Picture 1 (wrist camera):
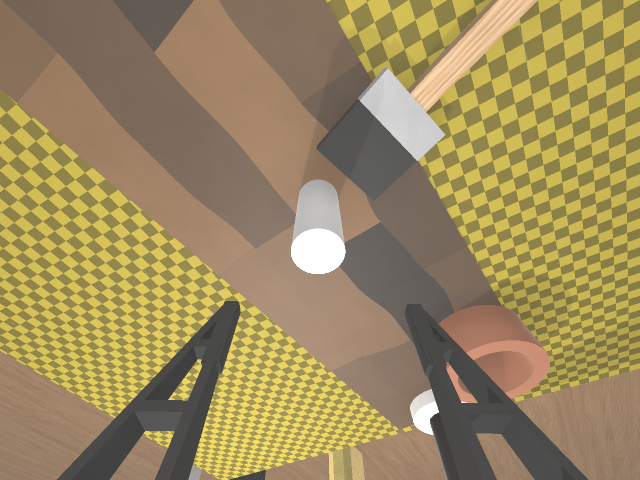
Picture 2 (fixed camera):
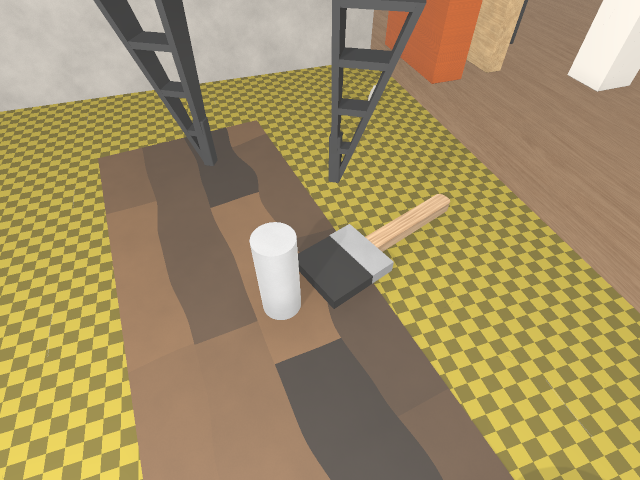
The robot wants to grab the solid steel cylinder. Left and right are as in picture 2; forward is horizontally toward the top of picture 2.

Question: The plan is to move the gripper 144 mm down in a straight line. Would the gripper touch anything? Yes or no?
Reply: Yes
